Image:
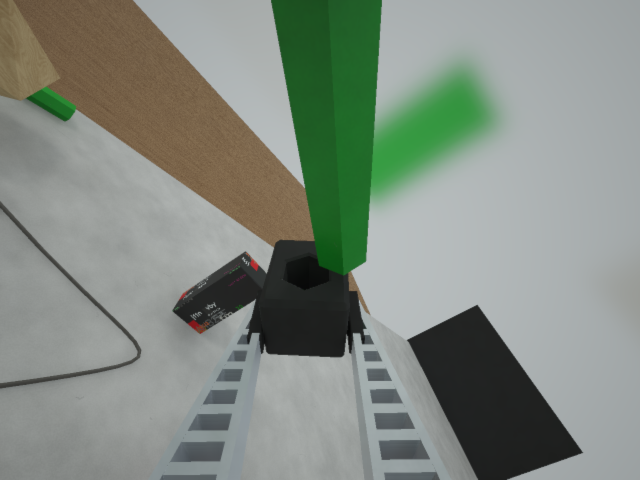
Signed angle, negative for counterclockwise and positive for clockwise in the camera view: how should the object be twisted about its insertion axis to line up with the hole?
4°
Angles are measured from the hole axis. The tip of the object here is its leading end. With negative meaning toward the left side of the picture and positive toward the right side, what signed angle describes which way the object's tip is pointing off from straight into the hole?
+6°
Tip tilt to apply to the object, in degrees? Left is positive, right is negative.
+6°
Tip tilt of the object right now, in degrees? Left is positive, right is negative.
-6°
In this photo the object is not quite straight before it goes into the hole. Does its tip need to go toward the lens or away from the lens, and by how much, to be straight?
Toward the lens, 18°
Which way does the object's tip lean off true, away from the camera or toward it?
Away
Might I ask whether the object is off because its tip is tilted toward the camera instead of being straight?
No
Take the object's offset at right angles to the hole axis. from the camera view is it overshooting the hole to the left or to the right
to the right
